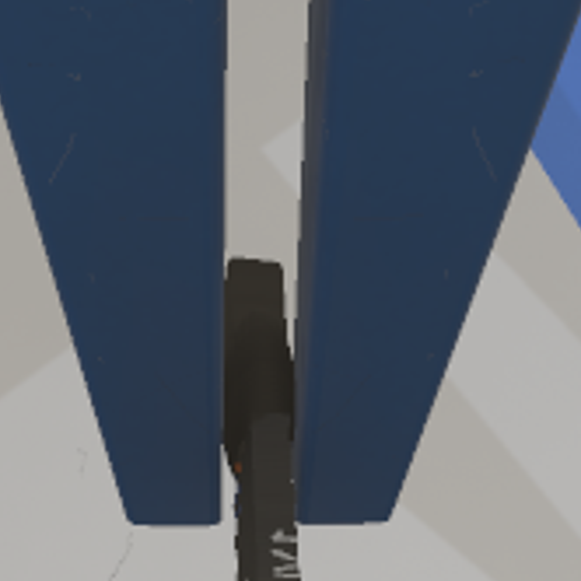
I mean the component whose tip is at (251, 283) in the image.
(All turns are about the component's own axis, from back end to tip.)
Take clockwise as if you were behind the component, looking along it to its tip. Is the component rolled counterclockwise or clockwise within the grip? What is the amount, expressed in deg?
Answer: 8 degrees clockwise
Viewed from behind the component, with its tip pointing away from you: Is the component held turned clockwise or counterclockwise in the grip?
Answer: Clockwise
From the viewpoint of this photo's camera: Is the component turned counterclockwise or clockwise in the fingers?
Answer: Clockwise
